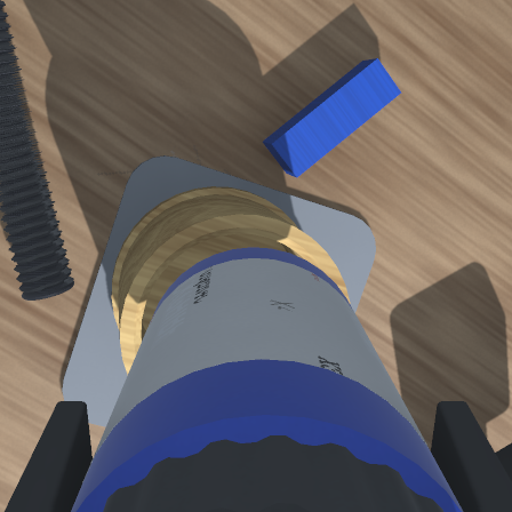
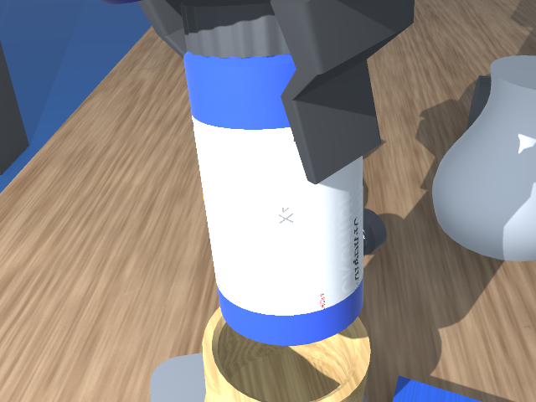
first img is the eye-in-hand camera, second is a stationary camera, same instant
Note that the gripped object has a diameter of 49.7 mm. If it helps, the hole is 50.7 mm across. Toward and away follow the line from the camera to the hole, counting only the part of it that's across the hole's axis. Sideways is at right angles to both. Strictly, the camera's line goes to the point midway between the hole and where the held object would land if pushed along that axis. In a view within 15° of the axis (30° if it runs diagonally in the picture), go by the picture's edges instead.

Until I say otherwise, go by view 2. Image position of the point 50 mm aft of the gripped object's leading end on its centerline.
(281, 170)
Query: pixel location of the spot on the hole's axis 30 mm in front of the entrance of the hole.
(288, 280)
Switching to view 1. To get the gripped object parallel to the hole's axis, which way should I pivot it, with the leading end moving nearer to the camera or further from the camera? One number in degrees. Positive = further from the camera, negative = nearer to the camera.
-5
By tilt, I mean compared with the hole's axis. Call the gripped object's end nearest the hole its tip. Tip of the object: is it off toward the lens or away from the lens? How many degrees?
Away from the lens, 5°
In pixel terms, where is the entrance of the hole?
(239, 330)
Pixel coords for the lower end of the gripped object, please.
(253, 349)
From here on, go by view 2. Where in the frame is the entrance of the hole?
(286, 340)
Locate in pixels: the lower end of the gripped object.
(291, 302)
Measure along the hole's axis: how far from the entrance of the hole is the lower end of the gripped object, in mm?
19.0 mm
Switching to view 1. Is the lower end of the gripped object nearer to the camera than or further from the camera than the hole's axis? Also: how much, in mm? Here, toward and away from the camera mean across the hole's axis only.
nearer, 1.6 mm
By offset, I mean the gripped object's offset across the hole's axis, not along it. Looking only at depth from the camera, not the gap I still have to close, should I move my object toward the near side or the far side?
Toward the far side.
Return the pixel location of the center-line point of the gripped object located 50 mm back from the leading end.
(259, 457)
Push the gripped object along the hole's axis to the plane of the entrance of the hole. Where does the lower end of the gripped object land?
(239, 324)
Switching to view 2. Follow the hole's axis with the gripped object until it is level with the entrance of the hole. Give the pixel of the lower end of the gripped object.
(289, 338)
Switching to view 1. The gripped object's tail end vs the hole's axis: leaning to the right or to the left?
left
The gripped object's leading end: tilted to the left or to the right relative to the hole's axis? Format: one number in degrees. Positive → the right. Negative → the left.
9
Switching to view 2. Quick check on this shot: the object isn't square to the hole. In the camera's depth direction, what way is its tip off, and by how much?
Toward the camera, 9°
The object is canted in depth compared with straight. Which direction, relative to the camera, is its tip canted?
Toward the camera
